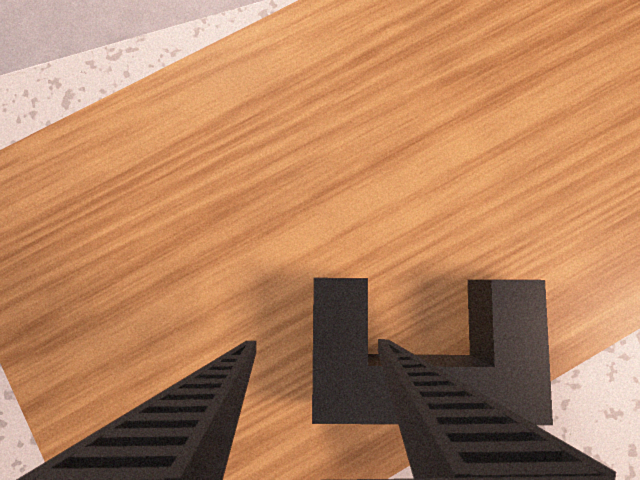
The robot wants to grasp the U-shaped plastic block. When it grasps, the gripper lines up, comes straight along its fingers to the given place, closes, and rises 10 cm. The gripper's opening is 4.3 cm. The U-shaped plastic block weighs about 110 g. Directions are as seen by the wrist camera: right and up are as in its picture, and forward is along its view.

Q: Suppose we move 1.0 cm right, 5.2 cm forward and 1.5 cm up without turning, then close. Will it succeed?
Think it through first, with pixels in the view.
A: Open fingertips: (294, 284) and (381, 284)
Their height above the table: 1.1 cm
Way in: clear.
The fingers overlap it by 1.8 cm from their tips.
Width at the pads: 2.4 cm
Once gripped, the pads press on it head-on.
Weight: about 110 g
Center of mass: (422, 357)
The pads can hold that.
Answer: Yes.

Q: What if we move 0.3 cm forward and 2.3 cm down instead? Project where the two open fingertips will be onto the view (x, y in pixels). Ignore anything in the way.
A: (257, 408) and (376, 406)

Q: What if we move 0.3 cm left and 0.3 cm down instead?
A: (249, 354) and (370, 353)

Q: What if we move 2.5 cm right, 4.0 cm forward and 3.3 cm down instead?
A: (324, 392) and (417, 391)

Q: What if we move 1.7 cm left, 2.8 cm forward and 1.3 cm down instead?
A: (227, 357) and (328, 356)
